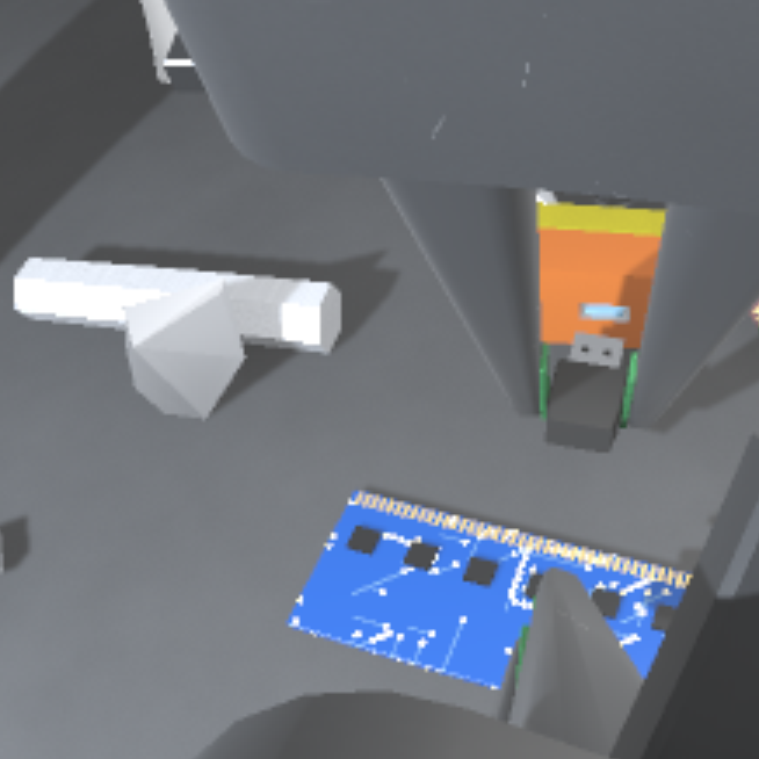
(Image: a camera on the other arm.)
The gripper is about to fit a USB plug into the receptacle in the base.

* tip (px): (599, 341)
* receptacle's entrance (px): (604, 312)
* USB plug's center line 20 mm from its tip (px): (586, 401)
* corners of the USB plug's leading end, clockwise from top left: (575, 330), (624, 338), (622, 352), (574, 344)
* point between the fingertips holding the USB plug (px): (584, 411)
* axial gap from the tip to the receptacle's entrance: 9.9 mm
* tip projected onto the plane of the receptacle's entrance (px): (602, 313)
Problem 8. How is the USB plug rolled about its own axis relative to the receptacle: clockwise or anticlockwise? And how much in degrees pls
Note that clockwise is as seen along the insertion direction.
3° clockwise
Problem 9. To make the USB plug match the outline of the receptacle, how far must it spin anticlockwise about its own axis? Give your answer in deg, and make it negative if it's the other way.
+3
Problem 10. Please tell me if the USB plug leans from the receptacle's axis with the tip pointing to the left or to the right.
right
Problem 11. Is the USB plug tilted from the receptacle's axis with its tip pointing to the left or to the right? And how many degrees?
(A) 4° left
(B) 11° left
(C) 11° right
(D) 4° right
D
